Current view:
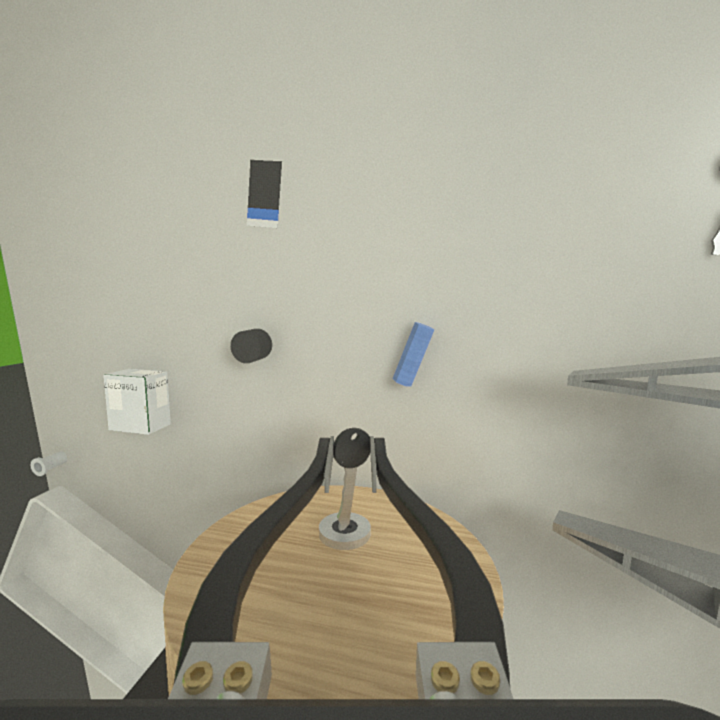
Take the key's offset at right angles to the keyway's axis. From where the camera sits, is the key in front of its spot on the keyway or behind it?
in front
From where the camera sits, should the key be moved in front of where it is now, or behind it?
behind
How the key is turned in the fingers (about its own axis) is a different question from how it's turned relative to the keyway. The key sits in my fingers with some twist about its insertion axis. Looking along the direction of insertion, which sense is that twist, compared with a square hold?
Counterclockwise
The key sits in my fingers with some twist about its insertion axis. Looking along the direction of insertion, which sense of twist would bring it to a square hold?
Clockwise
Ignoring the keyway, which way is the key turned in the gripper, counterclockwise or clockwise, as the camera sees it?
It's turned counterclockwise in the gripper.
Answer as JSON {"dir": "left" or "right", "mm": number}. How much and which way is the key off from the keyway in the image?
{"dir": "left", "mm": 2}
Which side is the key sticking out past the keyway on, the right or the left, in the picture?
left
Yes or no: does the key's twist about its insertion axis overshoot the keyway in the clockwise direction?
No
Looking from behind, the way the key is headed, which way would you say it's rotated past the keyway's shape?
Counterclockwise.
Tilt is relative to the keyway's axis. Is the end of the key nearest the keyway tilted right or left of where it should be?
left
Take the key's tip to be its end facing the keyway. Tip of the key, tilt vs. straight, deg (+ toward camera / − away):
2°
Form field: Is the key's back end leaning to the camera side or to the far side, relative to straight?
The back end leans 2° to the far side.
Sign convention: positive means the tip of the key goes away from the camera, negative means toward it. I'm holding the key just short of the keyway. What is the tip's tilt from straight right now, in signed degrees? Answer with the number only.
-2
